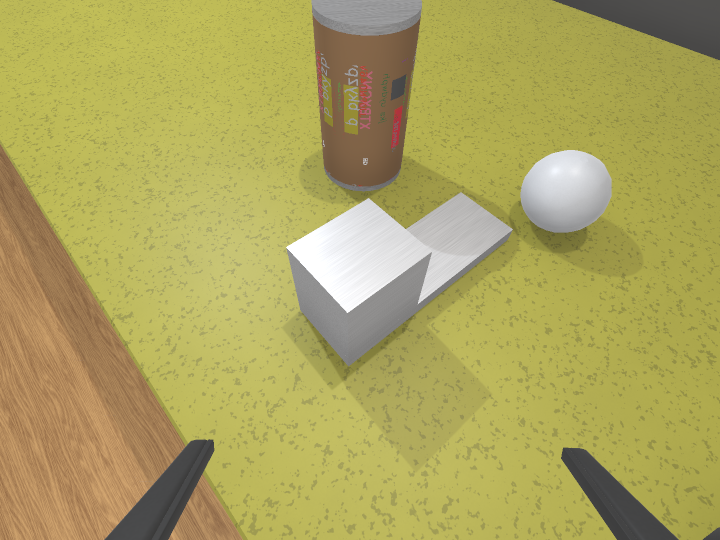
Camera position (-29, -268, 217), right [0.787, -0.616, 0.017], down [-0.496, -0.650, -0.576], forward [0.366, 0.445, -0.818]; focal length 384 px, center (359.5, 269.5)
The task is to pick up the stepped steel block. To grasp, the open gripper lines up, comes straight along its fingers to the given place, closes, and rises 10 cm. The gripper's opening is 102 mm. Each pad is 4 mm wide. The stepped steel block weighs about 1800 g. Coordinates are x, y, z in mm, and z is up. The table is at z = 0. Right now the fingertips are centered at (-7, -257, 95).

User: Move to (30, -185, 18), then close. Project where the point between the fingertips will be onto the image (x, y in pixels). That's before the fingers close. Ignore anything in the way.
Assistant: (346, 324)

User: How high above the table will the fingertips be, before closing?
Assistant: 18 mm

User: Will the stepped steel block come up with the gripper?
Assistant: No.
